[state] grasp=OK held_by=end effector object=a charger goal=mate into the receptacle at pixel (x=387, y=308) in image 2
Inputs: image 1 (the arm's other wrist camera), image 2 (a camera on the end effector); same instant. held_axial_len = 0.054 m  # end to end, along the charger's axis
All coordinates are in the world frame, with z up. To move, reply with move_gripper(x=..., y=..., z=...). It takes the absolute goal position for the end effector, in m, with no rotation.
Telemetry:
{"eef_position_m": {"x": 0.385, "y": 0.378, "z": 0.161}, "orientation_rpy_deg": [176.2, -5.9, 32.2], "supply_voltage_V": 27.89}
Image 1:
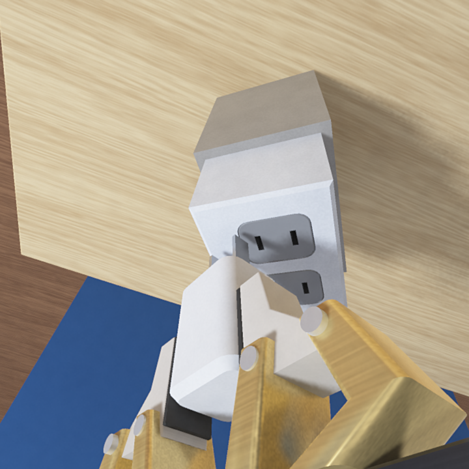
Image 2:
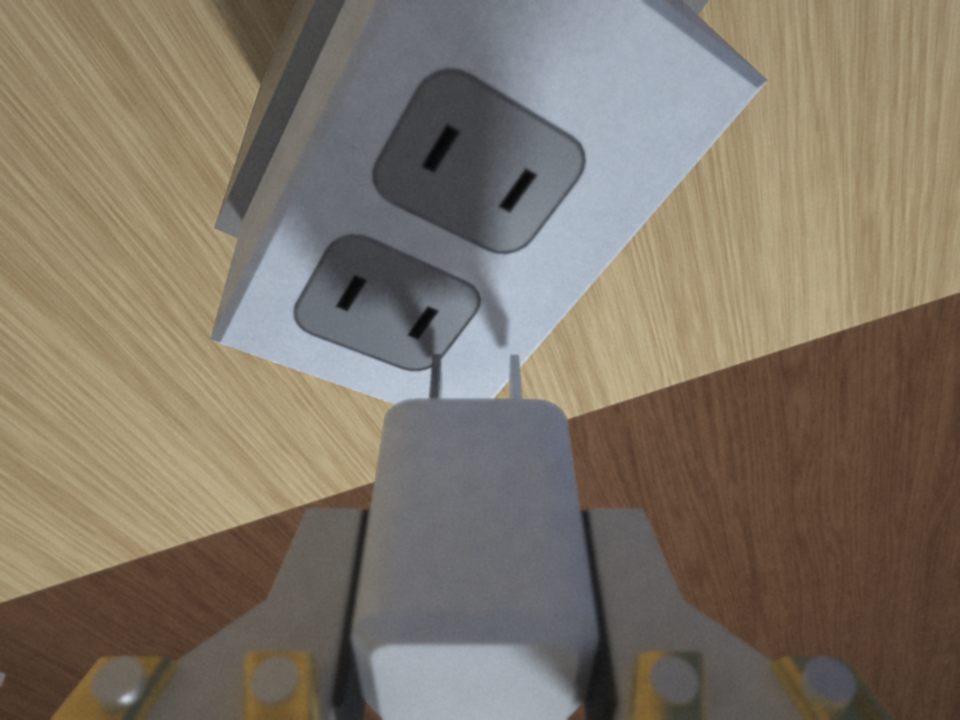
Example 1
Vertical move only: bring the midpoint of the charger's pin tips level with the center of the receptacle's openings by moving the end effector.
move_gripper(x=0.385, y=0.378, z=0.158)
